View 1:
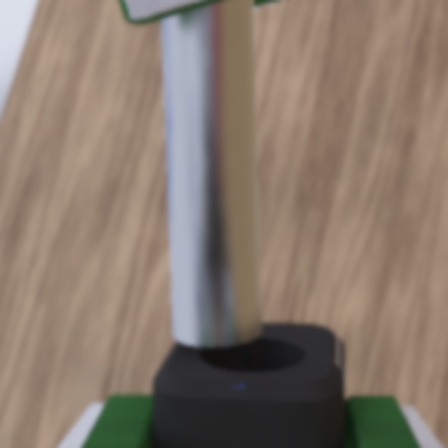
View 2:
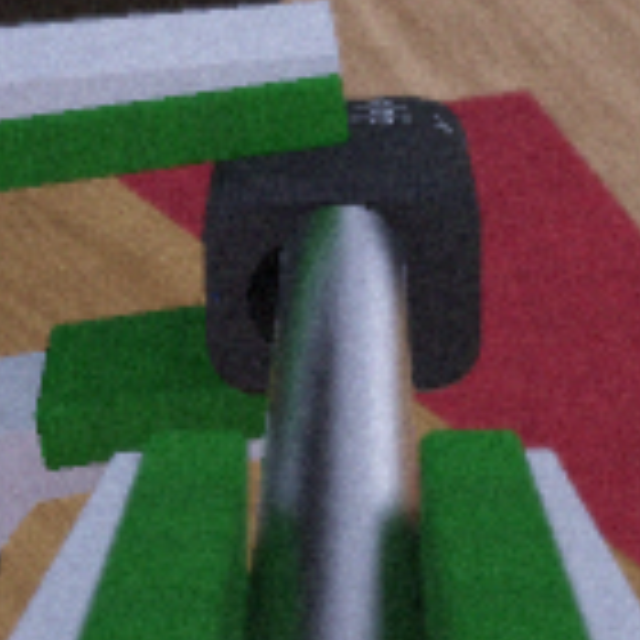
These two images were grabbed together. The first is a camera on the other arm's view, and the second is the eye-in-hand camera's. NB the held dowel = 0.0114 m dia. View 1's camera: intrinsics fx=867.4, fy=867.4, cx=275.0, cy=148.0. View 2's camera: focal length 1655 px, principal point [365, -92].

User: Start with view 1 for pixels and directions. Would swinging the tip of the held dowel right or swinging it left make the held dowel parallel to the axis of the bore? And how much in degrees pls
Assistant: left, 2°
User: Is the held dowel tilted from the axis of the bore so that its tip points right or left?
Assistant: right
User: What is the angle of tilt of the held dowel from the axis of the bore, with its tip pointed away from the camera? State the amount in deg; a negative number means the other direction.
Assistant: +1
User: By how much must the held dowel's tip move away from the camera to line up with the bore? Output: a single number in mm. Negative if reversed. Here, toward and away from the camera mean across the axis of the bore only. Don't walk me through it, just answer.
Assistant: -3
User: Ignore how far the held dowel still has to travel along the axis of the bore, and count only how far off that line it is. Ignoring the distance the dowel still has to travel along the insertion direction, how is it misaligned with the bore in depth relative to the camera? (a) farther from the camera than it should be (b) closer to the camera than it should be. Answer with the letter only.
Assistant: a
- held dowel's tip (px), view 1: [217, 331]
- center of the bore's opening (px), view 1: [252, 354]
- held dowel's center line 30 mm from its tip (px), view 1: [210, 98]
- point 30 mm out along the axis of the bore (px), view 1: [253, 115]
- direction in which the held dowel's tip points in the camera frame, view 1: [0.02, 0.99, 0.11]
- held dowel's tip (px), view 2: [343, 261]
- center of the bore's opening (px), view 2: [318, 297]
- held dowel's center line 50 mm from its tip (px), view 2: [335, 630]
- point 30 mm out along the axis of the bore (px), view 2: [314, 497]
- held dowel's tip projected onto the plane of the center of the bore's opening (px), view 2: [343, 251]
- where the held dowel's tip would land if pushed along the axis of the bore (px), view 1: [217, 346]
